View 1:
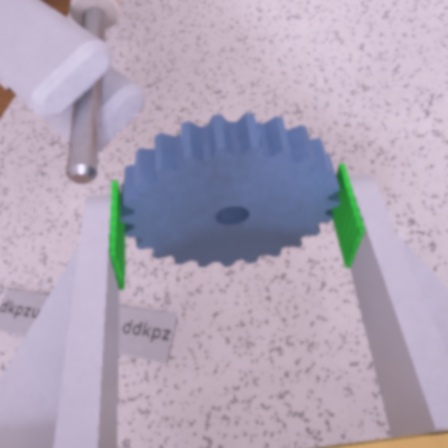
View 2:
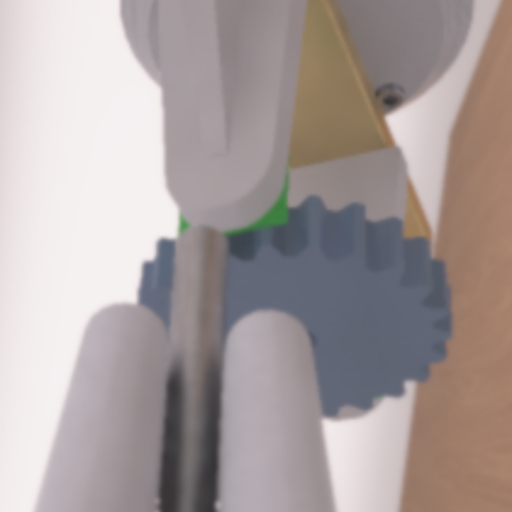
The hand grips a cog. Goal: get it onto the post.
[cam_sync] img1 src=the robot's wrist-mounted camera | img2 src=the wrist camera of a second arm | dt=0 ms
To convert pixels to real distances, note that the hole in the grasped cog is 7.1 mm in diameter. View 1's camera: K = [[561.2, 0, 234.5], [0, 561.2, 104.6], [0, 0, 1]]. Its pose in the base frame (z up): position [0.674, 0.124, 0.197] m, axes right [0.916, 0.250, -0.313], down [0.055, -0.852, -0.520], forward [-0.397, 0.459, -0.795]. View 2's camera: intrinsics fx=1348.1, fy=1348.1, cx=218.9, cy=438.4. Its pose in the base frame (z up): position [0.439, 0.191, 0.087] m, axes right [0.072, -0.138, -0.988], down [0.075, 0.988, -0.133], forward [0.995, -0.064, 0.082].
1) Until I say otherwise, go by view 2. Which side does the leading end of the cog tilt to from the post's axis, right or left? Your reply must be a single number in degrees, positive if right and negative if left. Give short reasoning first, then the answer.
Leading end at (291, 341)
10 mm back along its center line: (292, 282)
If it were straight, that would be at (292, 282)
The difference has a component of 0.0 px right
At about 6.97 px/mm, that's 0.0 / 6.97 = 0.0 mm
Its back end leans asin(0.0 / 10) = 0° that way
=> 0
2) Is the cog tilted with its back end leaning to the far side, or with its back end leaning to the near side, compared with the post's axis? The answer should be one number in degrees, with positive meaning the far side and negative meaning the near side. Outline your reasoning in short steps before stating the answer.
Leading end at (291, 341)
10 mm back along its center line: (292, 282)
If it were straight, that would be at (292, 282)
The difference has a component of 0.0 px to the far side
At about 4.06 px/mm, that's 0.0 / 4.06 = 0.0 mm
Its back end leans asin(0.0 / 10) = 0° that way
=> 0
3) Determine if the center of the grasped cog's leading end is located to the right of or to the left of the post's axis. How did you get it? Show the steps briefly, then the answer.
Leading end at (291, 341), post at (203, 234)
Gap along the axis ≈ 3.3 mm
Pushed straight on, it lands at (291, 361)
Its miss has a component of 92.4 px right
Scale that way ≈ 7.71 px/mm
Offset = 92.4 / 7.71 = 12.0 mm
=> right
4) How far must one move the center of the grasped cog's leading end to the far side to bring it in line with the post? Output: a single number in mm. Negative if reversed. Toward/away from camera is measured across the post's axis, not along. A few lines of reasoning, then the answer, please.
View 2: leading end at (291, 341), post at (203, 234)
View 1: leading end at (227, 182), post at (81, 179)
Let g be the gap along the axis, d the offset away from view 2's camera, and s the offset to the right in view 2
s ≈ 12.0 mm
In view 2 it looks -14.0 mm out along the axis: 0.8 g - 0.6 d + 0.03 s = -14.0
In view 1 it looks 30.0 mm across the axis (right is positive): 0.83 d + 0.56 s = 30.0
Solving: g = 3.1 mm, d = 28.0 mm
=> -28.0
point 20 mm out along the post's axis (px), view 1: (74, 267)
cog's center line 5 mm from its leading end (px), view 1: (230, 202)
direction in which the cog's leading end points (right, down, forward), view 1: [-0.12, -0.73, 0.67]
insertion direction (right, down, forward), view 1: [-0.12, -0.73, 0.67]
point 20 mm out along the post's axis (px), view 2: (210, 108)
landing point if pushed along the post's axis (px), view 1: (226, 170)
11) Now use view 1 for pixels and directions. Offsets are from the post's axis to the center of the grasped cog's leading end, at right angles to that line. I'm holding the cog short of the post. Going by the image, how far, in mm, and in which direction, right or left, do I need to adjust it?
30.5 mm, left
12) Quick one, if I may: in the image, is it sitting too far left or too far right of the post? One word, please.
right
